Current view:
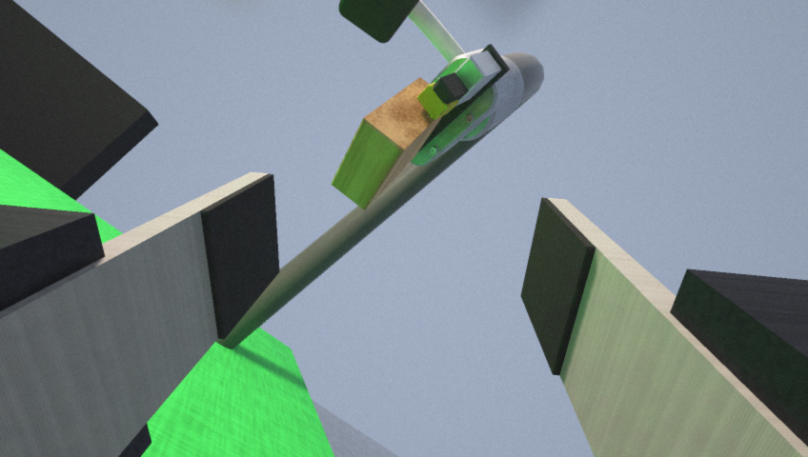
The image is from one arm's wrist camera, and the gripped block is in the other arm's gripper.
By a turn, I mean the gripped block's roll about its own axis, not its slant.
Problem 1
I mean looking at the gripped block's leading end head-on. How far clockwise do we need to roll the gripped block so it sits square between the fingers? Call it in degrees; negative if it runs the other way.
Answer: 11
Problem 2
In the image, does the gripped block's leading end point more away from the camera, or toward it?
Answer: Toward
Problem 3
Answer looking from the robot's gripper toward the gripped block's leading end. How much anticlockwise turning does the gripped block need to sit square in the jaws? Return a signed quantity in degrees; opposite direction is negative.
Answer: 11
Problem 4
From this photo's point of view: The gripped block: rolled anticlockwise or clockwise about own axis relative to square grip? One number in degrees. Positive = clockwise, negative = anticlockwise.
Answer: -11
